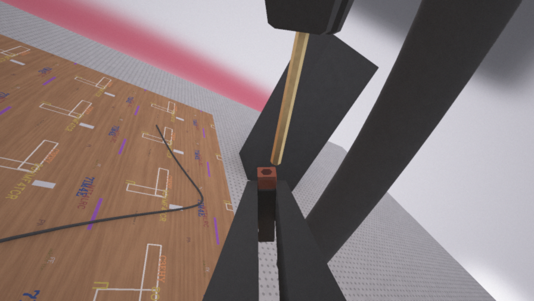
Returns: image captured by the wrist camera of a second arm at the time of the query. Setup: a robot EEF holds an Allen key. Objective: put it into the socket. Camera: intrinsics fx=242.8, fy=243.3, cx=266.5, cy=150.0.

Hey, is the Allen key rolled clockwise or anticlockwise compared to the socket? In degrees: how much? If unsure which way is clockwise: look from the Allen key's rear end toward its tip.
Can't tell exactly from this view: probably between 42° clockwise and 2° clockwise. A closer look or another angle would help.
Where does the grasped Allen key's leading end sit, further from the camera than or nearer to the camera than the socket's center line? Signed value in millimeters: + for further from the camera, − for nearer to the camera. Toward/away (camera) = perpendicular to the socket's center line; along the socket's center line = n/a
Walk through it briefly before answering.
Tip at x=275, y=162, socket at x=266, y=171
Gap along the axis ≈ 4.0 mm
Pushed straight in, it lands at x=275, y=171
Its miss has a component of 0.6 px further from the camera
Scale that way ≈ 1.42 px/mm
Offset = 0.6 / 1.42 = 0.4 mm
Final answer: 0.4
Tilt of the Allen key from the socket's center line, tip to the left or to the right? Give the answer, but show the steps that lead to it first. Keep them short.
Tip at x=275, y=162
30 mm back along its center line: x=291, y=87
If it were straight, that would be at x=277, y=85
The difference has a component of 13.8 px to the right
At about 3.02 px/mm, that's 13.8 / 3.02 = 4.6 mm
Its rear end leans asin(4.6 / 30) = 9° that way, so its tip points to the left
Final answer: left
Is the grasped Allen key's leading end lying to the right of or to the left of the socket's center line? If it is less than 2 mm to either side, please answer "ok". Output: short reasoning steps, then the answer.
Tip at x=275, y=162, socket at x=266, y=171
Gap along the axis ≈ 4.0 mm
Pushed straight in, it lands at x=275, y=171
Its miss has a component of 8.4 px to the right
Scale that way ≈ 2.51 px/mm
Offset = 8.4 / 2.51 = 3.3 mm
Final answer: right
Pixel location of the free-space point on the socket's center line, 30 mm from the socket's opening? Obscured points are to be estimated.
x=267, y=98
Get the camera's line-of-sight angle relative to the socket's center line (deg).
56
